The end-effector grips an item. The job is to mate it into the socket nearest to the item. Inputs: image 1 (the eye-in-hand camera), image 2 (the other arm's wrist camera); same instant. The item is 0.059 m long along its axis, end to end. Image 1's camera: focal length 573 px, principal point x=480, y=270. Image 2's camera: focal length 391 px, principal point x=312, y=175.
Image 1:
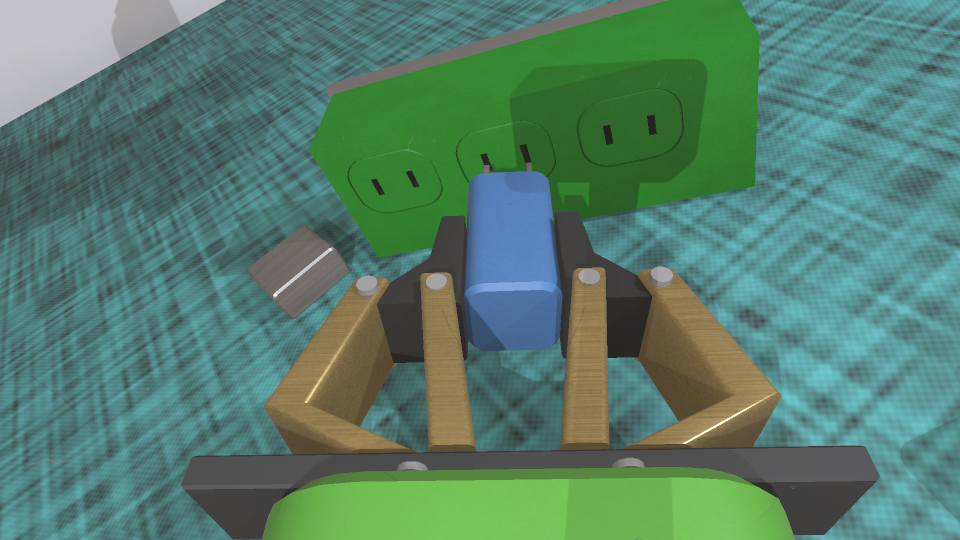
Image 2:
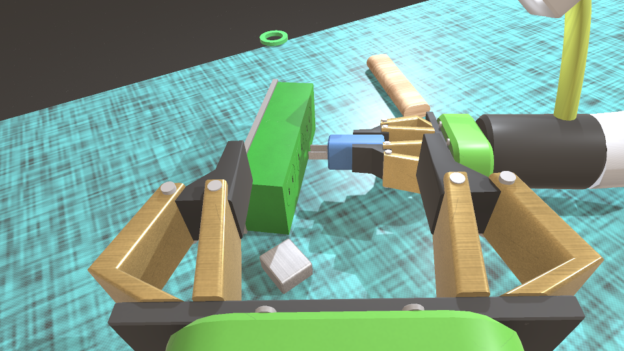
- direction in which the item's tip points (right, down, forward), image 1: [0.01, -0.71, 0.70]

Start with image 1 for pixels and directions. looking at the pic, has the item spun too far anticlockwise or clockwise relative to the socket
clockwise

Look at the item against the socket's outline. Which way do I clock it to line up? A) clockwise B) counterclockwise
B
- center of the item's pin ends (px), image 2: x=309, y=151
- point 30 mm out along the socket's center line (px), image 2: x=337, y=154

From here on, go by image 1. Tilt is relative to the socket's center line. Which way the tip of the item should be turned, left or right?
It should be turned to the right.

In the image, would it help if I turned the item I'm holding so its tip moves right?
Yes
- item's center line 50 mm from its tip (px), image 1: x=512, y=293
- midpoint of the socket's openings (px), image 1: x=505, y=158
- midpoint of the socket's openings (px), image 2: x=300, y=152
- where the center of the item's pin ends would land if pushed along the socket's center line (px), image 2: x=300, y=151
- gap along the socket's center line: 7 mm
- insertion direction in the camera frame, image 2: [-0.99, -0.08, 0.15]
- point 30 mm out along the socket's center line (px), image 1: x=502, y=223

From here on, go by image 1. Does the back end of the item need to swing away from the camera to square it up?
Yes

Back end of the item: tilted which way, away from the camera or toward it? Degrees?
Toward the camera, 3°

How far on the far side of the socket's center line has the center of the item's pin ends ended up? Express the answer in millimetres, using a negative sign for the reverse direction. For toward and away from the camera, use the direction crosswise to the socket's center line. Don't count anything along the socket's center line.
0
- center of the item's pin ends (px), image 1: x=508, y=171
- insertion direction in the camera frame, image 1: [0.06, -0.74, 0.67]
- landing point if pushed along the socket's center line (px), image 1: x=508, y=157
